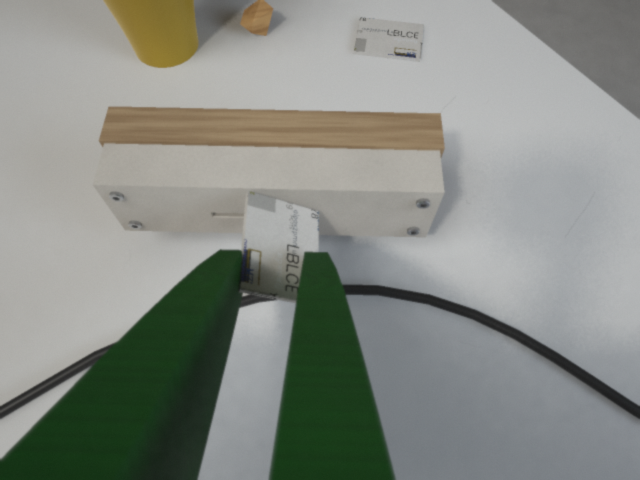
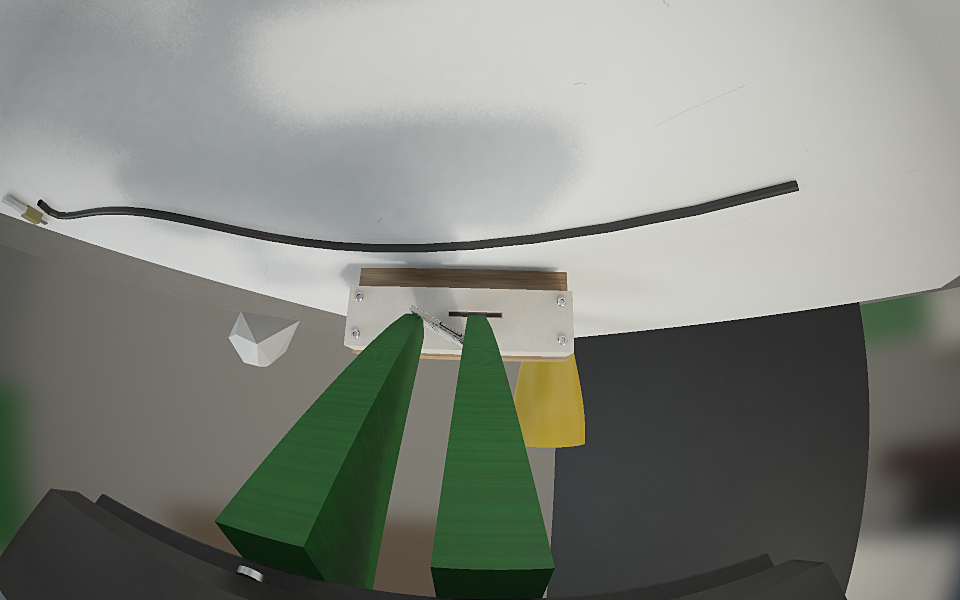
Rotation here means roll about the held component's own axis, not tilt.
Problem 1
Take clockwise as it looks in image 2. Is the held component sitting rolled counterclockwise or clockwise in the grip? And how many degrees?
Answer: Clockwise, 29°
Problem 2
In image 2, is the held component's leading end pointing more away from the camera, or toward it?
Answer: Away
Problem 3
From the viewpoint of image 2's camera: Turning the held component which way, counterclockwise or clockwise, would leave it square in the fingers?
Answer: Counterclockwise
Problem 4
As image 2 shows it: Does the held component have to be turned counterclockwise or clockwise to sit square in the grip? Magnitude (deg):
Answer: Counterclockwise, 29°
